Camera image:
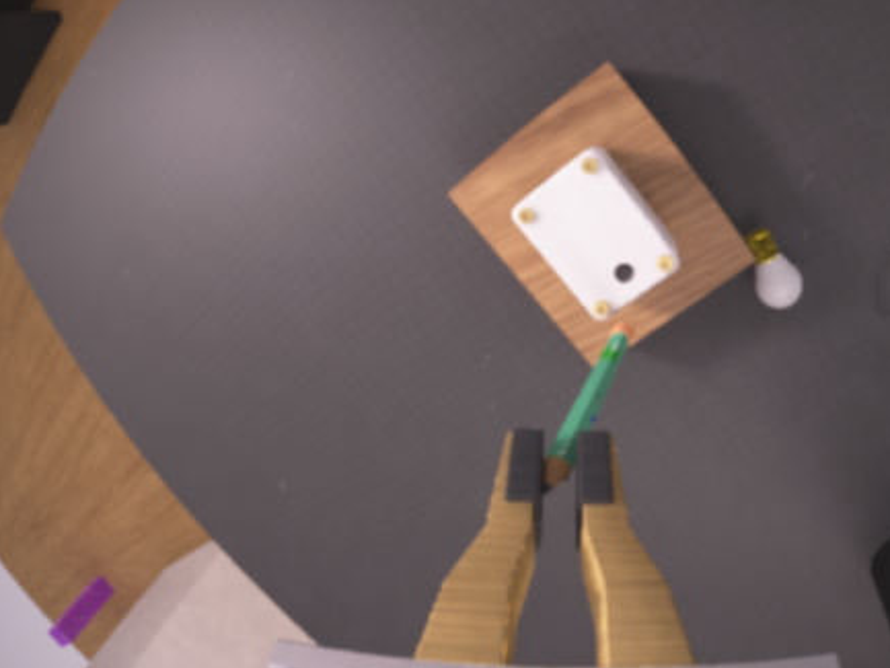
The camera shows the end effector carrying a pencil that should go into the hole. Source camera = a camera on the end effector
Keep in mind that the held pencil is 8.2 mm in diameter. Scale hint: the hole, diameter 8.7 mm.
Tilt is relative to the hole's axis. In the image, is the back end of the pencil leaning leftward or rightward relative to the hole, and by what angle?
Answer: Leftward, 7°

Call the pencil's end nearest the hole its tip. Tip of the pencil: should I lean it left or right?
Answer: Left.

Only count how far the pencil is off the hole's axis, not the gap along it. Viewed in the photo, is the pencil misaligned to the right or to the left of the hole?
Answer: Right

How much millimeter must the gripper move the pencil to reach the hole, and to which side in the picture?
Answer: 2.2 mm to the left

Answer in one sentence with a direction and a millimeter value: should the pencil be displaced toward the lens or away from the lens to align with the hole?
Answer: It should be displaced 21.4 mm toward the lens.

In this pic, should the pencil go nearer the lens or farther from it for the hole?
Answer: Nearer
